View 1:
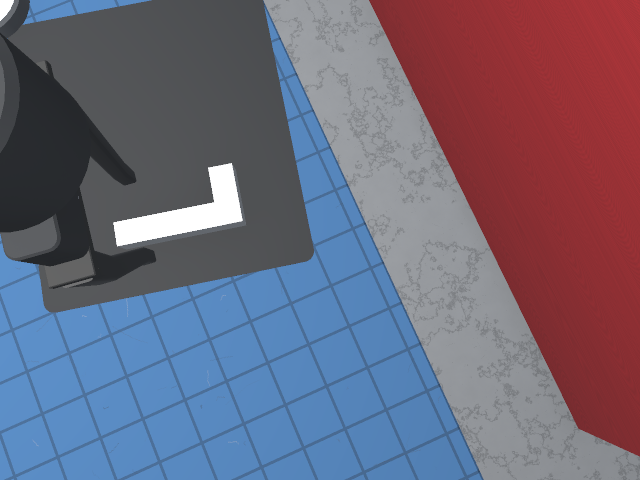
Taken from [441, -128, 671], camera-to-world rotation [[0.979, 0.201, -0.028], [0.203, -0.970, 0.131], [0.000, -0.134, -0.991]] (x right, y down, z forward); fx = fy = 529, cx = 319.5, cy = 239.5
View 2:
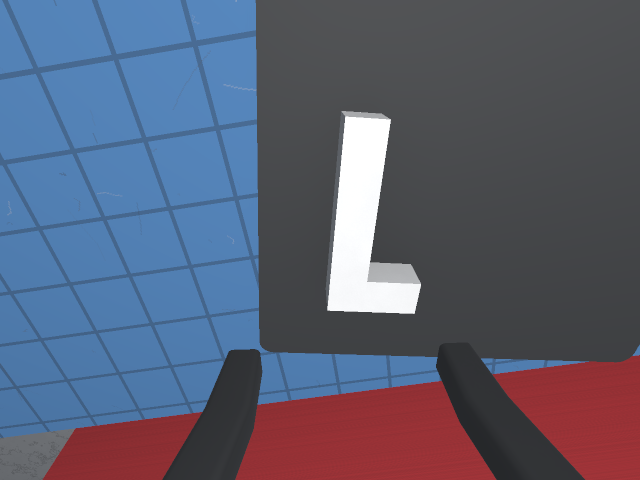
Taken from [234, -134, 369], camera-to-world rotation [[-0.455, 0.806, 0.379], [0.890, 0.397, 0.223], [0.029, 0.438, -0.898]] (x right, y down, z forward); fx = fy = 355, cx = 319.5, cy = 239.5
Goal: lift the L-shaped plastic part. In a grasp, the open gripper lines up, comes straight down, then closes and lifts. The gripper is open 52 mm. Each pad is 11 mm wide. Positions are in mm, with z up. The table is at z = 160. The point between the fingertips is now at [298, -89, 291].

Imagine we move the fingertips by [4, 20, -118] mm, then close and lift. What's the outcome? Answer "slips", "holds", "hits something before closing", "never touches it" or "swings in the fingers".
holds

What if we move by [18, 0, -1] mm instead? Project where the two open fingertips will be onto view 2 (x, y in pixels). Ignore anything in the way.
[239, 399] and [403, 393]

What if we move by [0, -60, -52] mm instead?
[133, 211] and [267, 208]
